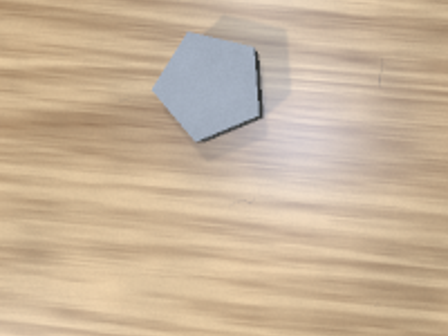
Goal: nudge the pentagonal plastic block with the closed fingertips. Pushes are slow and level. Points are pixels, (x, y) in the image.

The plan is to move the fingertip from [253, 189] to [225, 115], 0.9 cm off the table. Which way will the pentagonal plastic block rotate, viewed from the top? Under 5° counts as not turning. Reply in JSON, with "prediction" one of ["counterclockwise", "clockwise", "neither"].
{"prediction": "neither"}
